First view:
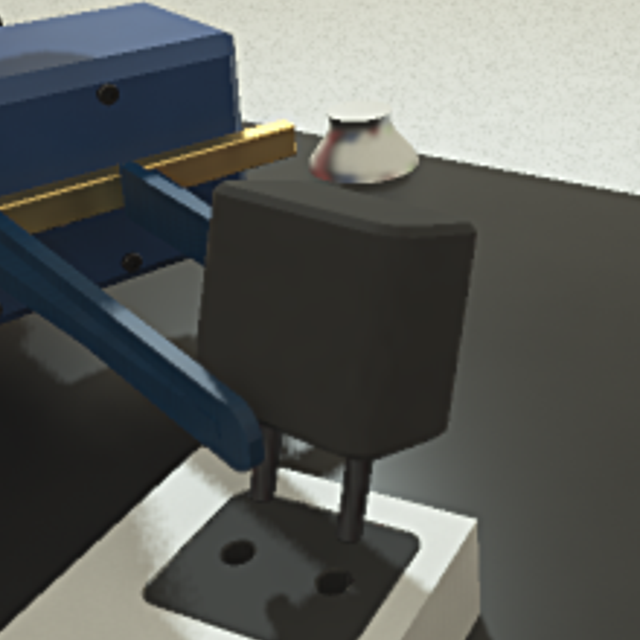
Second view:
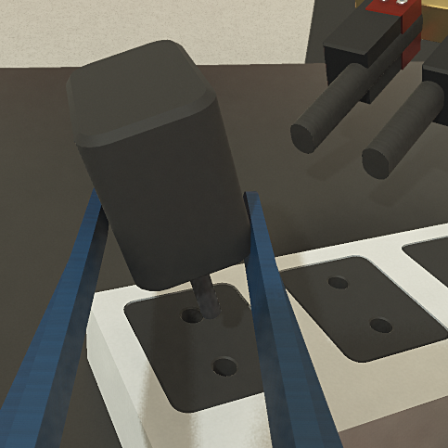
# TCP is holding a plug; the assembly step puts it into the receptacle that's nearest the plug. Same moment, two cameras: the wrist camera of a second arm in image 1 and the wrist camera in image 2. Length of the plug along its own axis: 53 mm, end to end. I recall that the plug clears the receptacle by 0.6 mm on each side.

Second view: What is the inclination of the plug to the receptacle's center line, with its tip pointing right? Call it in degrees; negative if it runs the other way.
18.2
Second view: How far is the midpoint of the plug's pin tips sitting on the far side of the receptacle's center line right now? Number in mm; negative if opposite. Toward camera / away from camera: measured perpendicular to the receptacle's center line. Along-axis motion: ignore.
4.3
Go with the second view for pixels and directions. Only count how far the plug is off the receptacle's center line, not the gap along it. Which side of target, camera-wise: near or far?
Far.
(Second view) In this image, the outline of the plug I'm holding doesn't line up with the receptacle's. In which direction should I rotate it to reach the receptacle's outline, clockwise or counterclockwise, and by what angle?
Counterclockwise, 10.4°.
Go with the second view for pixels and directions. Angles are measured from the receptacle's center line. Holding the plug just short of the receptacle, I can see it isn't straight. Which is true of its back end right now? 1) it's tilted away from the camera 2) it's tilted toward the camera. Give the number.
2
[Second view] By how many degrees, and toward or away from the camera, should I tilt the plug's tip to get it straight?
6.2 degrees, toward the camera.
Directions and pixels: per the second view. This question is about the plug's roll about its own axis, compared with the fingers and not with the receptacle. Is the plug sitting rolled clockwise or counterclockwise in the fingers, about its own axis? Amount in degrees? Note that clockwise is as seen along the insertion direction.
Counterclockwise, 13.0 degrees
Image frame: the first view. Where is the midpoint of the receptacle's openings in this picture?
(284, 566)
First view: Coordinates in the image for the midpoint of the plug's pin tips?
(303, 518)
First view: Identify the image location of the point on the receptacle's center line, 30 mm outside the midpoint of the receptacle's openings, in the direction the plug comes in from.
(264, 419)
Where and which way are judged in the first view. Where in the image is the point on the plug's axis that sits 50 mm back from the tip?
(343, 218)
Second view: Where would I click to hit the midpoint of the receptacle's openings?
(207, 339)
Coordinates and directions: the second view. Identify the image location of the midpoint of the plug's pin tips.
(202, 287)
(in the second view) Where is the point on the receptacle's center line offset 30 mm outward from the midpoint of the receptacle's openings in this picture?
(218, 232)
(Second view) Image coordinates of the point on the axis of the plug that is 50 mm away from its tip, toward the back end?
(135, 94)
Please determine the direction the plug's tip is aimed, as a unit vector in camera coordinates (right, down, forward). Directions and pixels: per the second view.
[0.25, 0.78, 0.57]
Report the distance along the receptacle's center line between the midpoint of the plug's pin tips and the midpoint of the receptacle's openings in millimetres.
11.7 mm
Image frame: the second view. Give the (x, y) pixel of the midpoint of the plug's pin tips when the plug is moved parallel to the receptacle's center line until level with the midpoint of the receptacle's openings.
(198, 326)
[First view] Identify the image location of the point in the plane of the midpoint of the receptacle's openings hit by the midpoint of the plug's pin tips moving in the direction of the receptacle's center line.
(310, 573)
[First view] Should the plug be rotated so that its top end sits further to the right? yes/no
no
